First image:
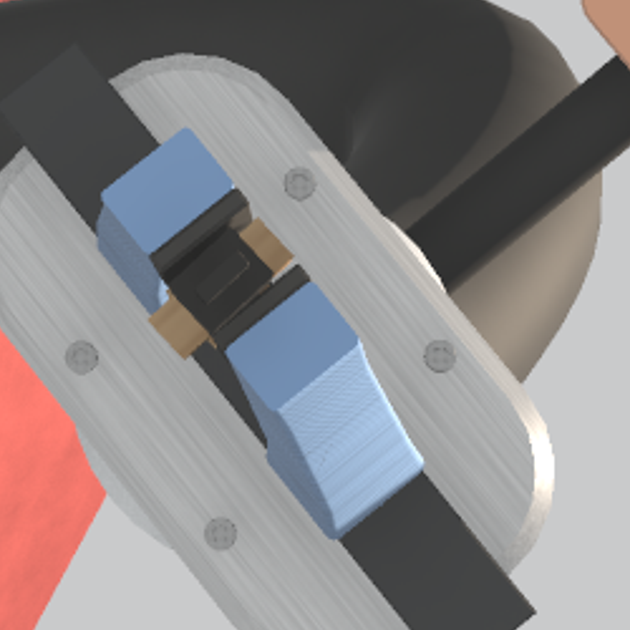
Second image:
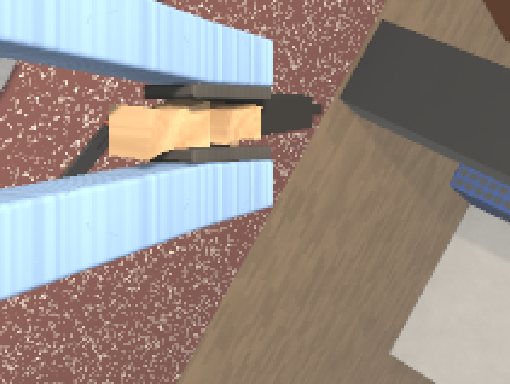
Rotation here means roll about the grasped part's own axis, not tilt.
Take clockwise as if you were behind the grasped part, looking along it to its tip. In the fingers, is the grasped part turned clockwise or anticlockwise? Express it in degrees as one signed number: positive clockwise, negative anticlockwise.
4
